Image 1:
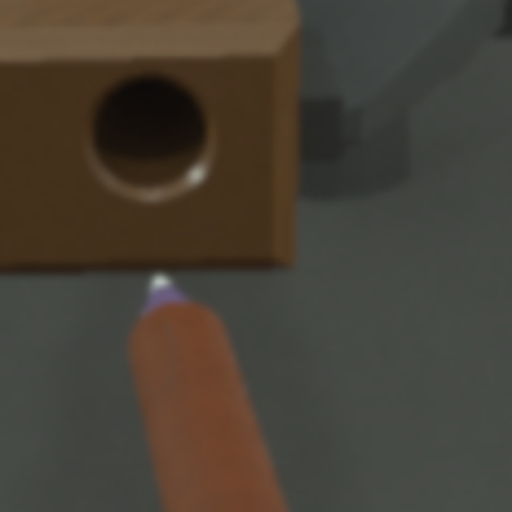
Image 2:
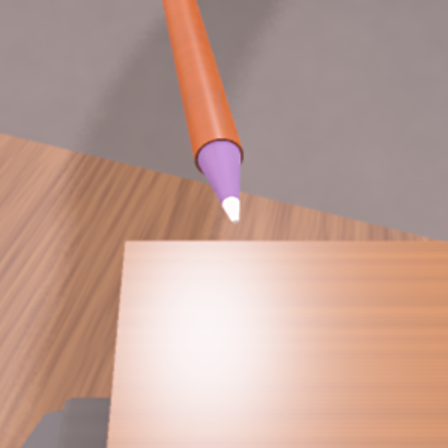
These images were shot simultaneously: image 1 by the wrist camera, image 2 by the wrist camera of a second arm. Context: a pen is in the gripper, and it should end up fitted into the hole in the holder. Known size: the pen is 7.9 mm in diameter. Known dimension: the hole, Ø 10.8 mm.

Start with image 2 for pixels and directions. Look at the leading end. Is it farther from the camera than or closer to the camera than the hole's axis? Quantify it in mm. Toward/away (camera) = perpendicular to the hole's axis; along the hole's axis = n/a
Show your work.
Image 2: leading end at (235, 221), hole at (258, 293)
Image 1: leading end at (159, 281), hole at (149, 137)
Let g be the gap along the axis, d the offset away from image 2's camera, and s the offset to the right in image 2
s ≈ -1.6 mm
In image 2 it looks 9.6 mm out along the axis: 0.77 g - 0.64 d - 0.01 s = 9.6
In image 1 it looks 12.2 mm out along the axis: 0.34 g + 0.93 d - 0.14 s = 12.2
Solving: g = 17.8 mm, d = 6.4 mm
So: farther, 6.4 mm

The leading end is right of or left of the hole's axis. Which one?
left

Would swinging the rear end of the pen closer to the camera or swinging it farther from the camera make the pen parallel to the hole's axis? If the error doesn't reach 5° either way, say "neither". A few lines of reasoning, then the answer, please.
Leading end at (235, 221)
50 mm back along its center line: (190, 46)
If it were straight, that would be at (213, 50)
The difference has a component of 8.5 px closer to the camera
At about 4.22 px/mm, that's 8.5 / 4.22 = 2.0 mm
Its rear end leans asin(2.0 / 50) = 2° that way, so its leading end points farther from the camera
So: neither
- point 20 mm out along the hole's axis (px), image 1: (151, 219)
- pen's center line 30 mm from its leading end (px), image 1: (204, 440)
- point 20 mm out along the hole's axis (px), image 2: (240, 173)
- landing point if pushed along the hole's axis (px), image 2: (249, 333)
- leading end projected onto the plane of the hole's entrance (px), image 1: (157, 204)

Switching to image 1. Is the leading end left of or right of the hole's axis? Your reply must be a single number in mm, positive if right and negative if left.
0.5

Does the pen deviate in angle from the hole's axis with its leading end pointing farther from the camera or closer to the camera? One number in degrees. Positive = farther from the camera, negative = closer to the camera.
1
